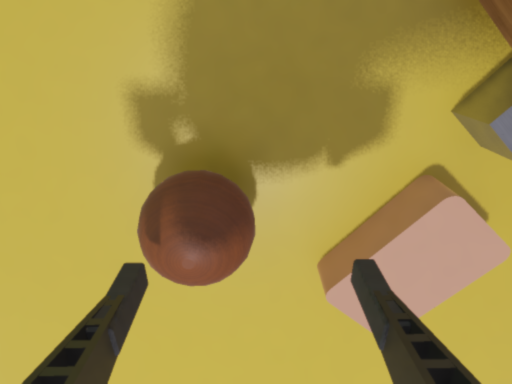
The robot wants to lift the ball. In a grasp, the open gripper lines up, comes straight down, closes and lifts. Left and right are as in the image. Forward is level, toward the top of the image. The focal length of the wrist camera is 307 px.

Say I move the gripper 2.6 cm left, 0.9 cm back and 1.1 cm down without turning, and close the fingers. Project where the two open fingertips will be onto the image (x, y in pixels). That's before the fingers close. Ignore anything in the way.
[92, 274] and [275, 271]

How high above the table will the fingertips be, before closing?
5.9 cm

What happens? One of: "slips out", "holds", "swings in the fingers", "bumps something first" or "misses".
misses

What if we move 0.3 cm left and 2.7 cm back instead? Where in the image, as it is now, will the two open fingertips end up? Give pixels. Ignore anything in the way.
[150, 327] and [334, 323]

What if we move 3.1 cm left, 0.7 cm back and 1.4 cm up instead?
[42, 320] and [267, 316]
